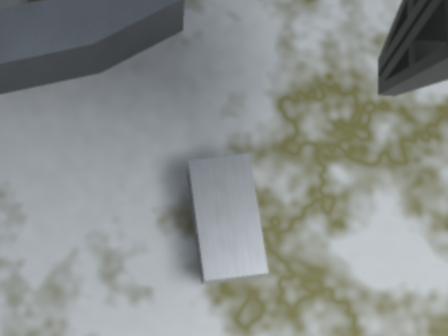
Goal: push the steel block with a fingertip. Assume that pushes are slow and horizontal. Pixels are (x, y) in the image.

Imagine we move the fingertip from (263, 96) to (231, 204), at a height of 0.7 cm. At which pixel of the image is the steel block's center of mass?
(224, 220)

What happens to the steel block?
It slides along with almost no turn.
